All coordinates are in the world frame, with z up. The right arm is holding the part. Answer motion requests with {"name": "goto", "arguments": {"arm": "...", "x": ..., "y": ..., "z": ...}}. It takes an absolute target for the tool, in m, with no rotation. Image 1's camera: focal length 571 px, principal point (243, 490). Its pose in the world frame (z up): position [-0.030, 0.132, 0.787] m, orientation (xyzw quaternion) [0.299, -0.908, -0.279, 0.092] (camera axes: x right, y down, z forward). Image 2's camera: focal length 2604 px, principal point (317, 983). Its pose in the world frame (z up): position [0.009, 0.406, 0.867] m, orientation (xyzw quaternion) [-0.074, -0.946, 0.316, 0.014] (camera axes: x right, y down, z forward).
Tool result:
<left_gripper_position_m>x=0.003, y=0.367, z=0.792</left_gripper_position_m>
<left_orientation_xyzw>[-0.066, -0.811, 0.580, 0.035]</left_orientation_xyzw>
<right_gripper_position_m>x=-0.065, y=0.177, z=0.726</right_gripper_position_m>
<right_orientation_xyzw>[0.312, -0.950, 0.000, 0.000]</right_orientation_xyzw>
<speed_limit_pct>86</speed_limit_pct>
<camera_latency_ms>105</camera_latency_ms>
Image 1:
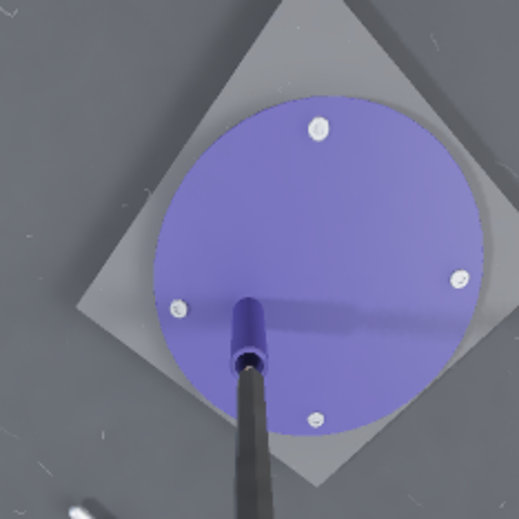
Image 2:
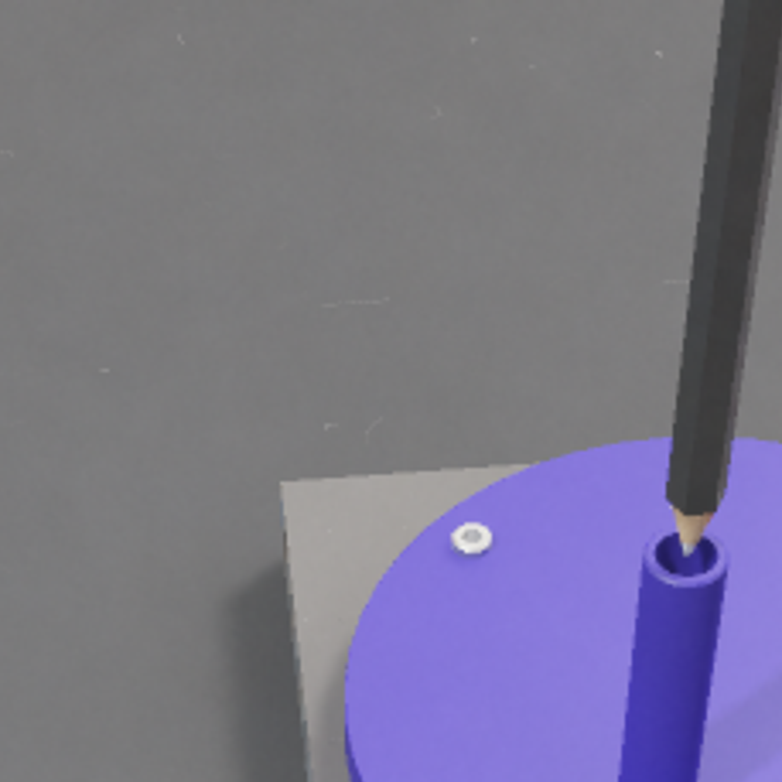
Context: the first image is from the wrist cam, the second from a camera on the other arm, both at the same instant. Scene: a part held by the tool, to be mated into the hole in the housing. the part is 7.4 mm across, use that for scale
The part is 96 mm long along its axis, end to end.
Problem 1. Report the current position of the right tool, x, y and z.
x=-0.065, y=0.177, z=0.726
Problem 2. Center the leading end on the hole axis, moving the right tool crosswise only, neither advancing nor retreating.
{"name": "goto", "arguments": {"arm": "right", "x": -0.065, "y": 0.177, "z": 0.726}}
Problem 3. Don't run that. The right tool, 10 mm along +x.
{"name": "goto", "arguments": {"arm": "right", "x": -0.055, "y": 0.177, "z": 0.726}}
